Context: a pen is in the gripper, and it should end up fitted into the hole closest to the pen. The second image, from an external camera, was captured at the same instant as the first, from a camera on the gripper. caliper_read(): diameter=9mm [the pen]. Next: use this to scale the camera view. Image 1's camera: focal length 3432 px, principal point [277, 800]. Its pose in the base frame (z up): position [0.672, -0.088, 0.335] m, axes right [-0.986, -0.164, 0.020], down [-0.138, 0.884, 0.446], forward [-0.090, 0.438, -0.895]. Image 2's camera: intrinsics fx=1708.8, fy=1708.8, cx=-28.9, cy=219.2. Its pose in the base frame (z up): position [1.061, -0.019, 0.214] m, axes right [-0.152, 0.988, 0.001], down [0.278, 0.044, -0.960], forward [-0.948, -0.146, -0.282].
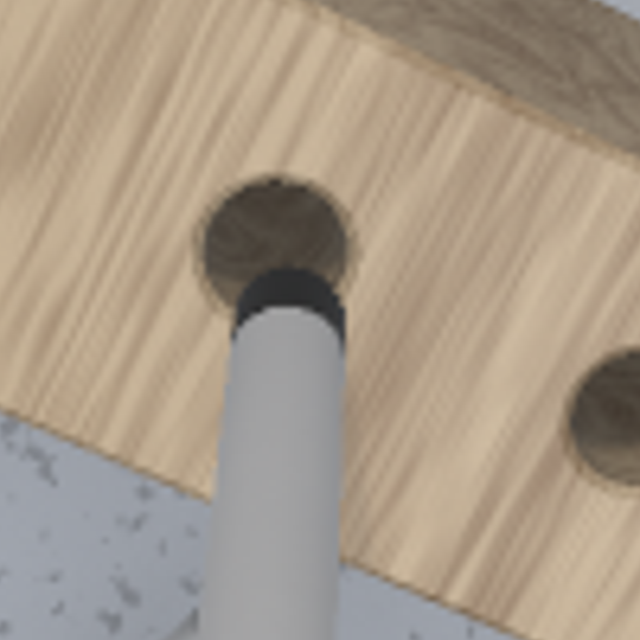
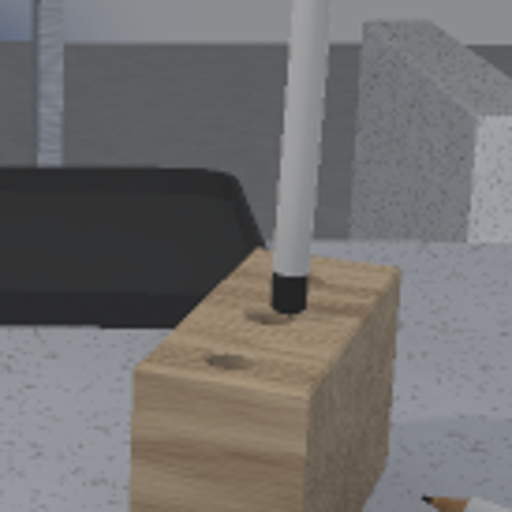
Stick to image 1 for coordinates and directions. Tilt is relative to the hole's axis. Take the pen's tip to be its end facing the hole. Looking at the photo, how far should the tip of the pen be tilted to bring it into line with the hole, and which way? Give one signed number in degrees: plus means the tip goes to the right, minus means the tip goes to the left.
-3°
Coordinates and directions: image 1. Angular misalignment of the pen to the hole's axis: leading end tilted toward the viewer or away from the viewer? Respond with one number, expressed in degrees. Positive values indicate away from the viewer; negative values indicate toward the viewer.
-1
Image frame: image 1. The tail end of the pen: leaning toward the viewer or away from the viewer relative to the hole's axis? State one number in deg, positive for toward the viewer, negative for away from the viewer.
-1
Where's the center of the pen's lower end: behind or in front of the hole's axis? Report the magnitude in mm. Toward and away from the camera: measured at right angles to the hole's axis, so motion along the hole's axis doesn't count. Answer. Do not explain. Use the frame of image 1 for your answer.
5 mm behind
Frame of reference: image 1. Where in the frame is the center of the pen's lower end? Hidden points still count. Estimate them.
[289, 316]
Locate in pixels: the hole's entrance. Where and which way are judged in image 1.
[275, 255]
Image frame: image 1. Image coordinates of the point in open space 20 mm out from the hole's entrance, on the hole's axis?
[280, 337]
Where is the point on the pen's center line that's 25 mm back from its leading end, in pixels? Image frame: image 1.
[281, 430]
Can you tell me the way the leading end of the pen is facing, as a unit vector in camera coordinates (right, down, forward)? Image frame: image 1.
[0.03, -0.46, 0.89]
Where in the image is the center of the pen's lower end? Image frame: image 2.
[287, 309]
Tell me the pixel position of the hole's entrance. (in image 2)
[269, 315]
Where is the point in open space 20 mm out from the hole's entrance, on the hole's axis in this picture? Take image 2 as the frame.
[273, 238]
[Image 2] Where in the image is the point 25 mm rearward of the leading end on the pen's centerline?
[295, 214]
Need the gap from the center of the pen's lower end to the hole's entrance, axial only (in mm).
1
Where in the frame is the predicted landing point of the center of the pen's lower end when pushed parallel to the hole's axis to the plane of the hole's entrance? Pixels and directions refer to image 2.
[287, 314]
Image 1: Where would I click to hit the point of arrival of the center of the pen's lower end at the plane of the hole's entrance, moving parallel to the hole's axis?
[289, 311]
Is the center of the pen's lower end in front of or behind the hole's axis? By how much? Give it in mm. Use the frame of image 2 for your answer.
2 mm behind
